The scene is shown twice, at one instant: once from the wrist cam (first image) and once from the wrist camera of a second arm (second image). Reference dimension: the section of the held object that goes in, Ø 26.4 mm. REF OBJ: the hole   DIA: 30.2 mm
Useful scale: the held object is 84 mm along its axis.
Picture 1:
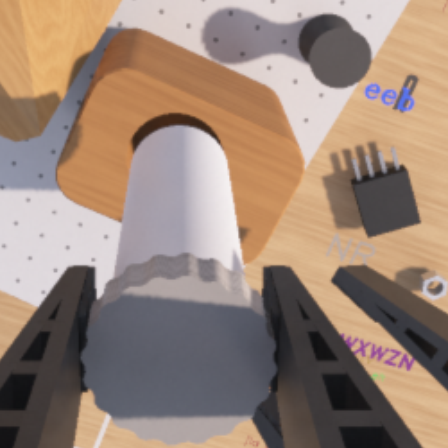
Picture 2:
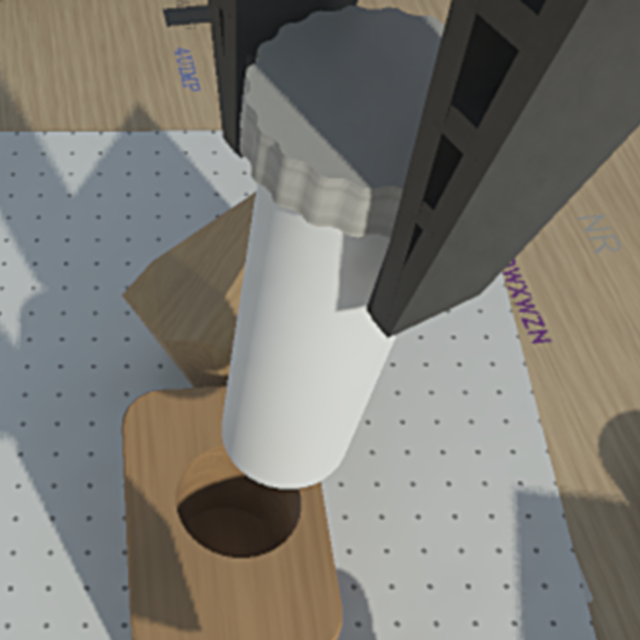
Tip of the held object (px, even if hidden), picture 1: (179, 170)
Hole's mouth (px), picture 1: (175, 159)
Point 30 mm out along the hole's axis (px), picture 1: (174, 200)
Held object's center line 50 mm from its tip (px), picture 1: (179, 261)
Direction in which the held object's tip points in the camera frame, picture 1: [0.00, -0.26, 0.96]
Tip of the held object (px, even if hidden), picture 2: (283, 434)
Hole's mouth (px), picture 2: (238, 499)
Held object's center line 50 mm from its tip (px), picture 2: (328, 277)
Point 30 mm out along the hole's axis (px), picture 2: (251, 437)
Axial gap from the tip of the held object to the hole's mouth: 27 mm
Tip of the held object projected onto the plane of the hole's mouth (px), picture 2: (267, 489)
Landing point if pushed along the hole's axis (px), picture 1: (179, 136)

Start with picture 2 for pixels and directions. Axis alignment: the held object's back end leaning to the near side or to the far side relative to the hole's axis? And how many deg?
0.0 degrees

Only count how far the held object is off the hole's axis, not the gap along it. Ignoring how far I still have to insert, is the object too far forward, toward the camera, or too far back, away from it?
It's too far back.
